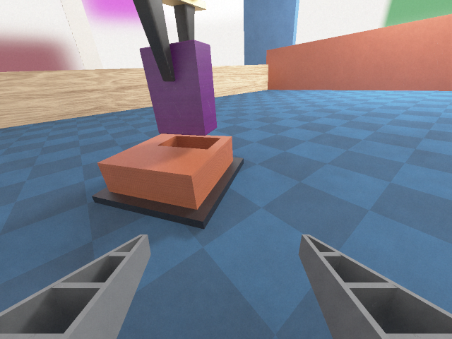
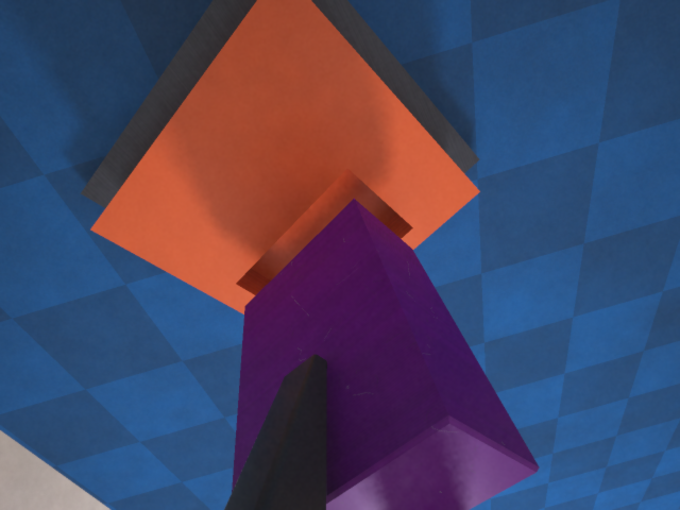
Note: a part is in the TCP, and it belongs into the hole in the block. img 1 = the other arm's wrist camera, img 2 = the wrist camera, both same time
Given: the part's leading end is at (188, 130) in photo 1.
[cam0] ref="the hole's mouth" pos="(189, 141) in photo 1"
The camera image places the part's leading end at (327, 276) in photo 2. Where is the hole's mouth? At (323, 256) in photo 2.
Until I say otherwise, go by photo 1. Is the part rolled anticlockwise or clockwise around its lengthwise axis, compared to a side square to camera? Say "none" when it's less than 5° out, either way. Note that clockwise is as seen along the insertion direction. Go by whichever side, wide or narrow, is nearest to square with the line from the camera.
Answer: clockwise
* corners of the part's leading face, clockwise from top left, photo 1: (160, 133), (175, 126), (216, 128), (205, 135)
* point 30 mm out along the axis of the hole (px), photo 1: (185, 113)
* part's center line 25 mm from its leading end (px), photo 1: (184, 106)
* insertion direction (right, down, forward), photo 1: [0.07, 0.90, 0.44]
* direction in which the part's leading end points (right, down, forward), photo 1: [0.07, 0.90, 0.44]
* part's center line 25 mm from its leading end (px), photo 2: (338, 327)
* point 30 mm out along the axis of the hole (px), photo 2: (335, 309)
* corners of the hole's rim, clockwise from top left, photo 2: (347, 168), (413, 227), (305, 324), (235, 283)
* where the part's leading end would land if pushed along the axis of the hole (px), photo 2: (323, 257)
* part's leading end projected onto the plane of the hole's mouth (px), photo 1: (190, 141)
